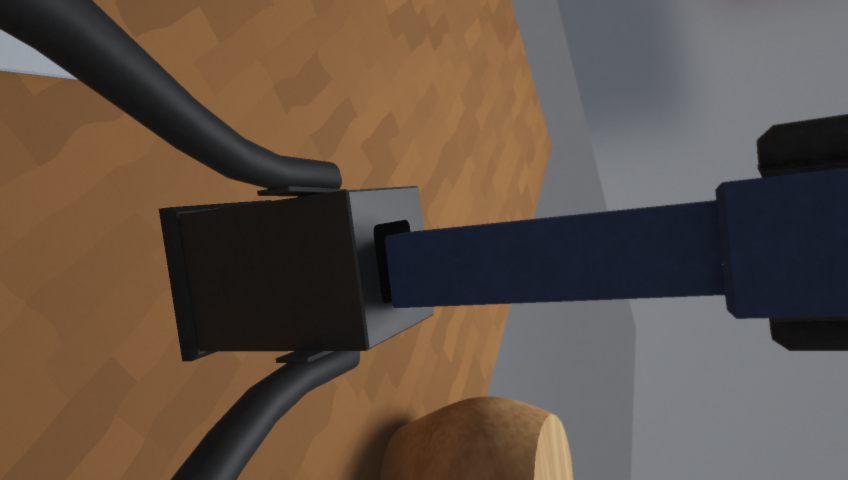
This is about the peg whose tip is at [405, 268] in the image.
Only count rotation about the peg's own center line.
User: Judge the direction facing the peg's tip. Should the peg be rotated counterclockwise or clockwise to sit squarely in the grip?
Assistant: clockwise
